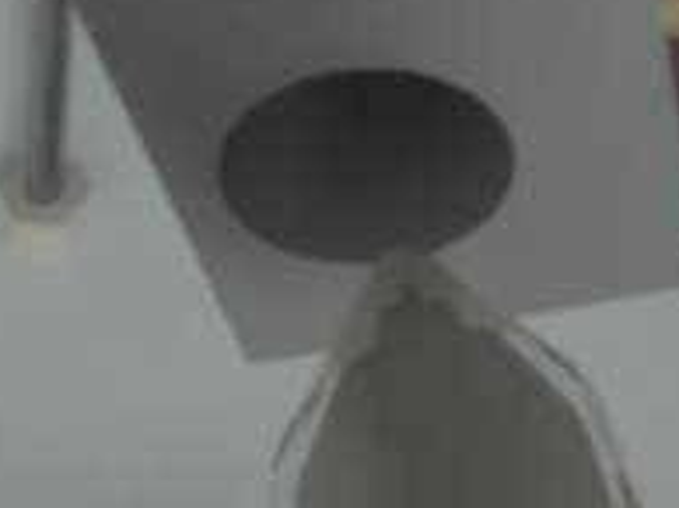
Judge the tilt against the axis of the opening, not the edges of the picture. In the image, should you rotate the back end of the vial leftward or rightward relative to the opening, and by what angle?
Leftward, 5°
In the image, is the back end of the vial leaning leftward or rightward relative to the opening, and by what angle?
Rightward, 5°
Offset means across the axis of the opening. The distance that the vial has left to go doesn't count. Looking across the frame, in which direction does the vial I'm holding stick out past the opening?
To the right.
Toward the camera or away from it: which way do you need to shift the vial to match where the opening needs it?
Toward
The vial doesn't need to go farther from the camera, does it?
No, it doesn't.
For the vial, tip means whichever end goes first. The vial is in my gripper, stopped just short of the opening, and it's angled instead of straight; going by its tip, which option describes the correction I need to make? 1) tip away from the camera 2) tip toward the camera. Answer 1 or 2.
2
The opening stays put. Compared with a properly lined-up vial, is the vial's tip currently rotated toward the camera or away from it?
The tip is rotated 19° away from the camera.
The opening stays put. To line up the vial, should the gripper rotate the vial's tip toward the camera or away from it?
Rotate the tip 19° toward the camera.
